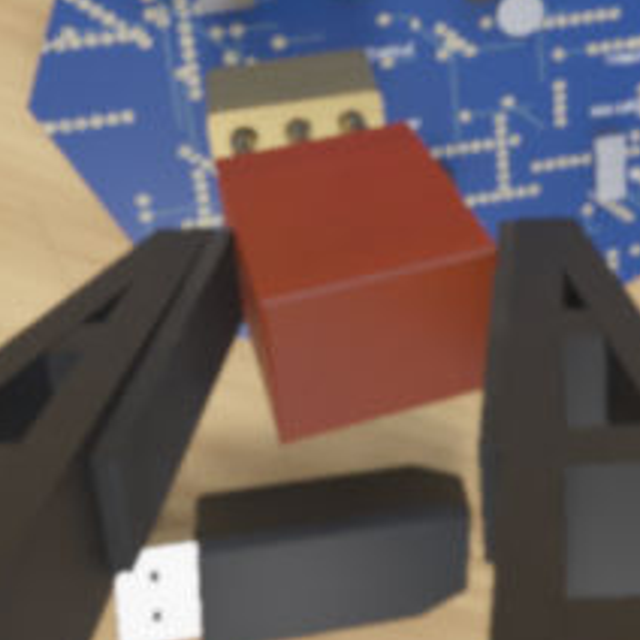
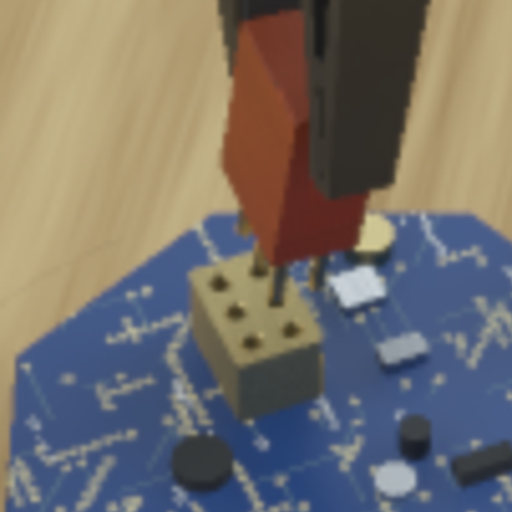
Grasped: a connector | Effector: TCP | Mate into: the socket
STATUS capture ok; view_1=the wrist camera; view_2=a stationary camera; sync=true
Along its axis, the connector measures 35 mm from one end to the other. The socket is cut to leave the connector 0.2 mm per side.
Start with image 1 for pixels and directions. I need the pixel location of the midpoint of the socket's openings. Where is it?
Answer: (301, 154)
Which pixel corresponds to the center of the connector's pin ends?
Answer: (300, 156)
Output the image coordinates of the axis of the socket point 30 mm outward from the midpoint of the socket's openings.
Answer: (337, 340)
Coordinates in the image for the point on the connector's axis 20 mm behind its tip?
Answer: (346, 252)
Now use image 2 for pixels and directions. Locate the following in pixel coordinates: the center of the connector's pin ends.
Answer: (280, 257)
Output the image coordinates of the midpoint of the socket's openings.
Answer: (255, 305)
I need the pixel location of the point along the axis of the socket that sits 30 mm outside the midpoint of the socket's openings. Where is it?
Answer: (250, 129)
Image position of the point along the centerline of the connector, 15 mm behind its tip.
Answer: (294, 175)
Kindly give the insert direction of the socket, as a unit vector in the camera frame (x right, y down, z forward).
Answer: [-0.05, 0.68, 0.73]
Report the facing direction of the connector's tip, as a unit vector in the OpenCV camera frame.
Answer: [-0.18, 0.64, 0.75]
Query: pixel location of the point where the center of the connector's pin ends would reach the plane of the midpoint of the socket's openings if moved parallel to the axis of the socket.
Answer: (280, 295)
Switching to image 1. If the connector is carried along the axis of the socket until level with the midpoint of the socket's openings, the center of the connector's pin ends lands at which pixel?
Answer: (294, 123)
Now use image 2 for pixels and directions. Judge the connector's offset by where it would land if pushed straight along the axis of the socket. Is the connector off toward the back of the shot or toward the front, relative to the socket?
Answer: Toward the back
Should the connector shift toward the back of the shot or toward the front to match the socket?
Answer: Toward the front
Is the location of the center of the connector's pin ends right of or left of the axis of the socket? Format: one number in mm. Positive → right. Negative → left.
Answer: 3.1
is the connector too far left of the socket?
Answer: no
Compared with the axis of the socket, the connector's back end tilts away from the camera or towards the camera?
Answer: Towards
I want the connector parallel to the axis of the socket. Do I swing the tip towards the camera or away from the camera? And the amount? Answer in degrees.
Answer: Towards, 3.1°
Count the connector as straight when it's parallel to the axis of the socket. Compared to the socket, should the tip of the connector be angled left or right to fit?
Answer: Right.
